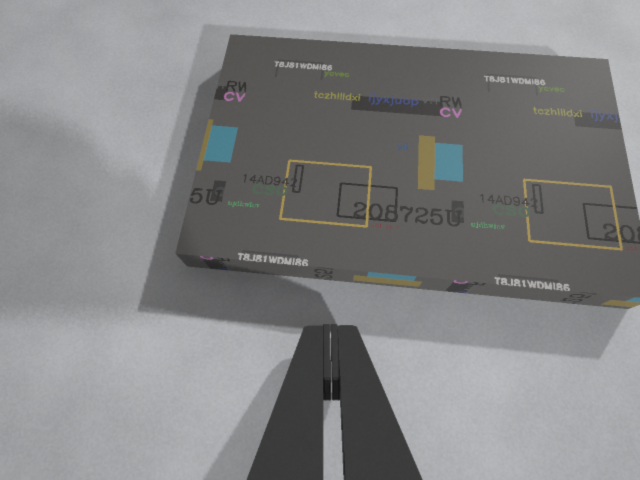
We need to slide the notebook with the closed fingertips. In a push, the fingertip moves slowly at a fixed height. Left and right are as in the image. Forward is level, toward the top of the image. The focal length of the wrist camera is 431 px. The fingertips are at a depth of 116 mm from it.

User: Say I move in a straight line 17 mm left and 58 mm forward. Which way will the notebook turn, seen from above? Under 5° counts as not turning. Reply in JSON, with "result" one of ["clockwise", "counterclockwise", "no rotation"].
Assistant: {"result": "clockwise"}

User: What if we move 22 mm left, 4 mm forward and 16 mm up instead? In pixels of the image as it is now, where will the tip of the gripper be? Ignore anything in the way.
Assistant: [239, 305]
